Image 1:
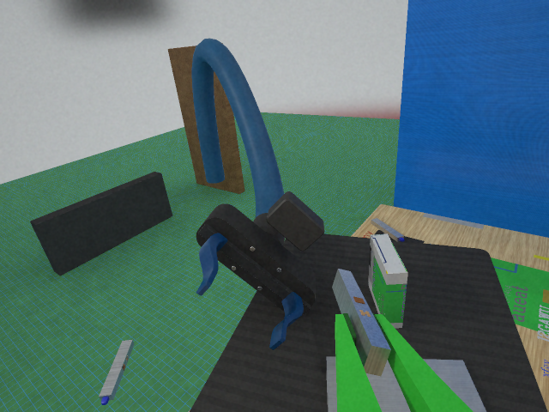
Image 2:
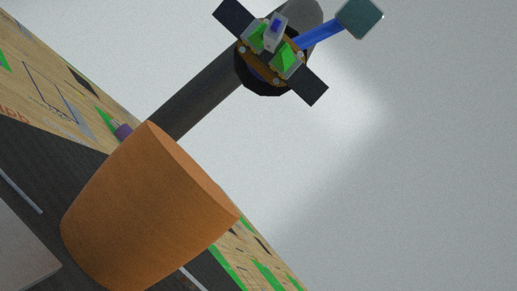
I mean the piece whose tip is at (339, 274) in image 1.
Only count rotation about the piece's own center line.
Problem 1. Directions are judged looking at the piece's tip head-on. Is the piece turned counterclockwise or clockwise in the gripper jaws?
counterclockwise

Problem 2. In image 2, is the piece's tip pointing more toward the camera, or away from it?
toward

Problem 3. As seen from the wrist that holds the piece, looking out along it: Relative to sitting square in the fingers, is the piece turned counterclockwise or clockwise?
clockwise
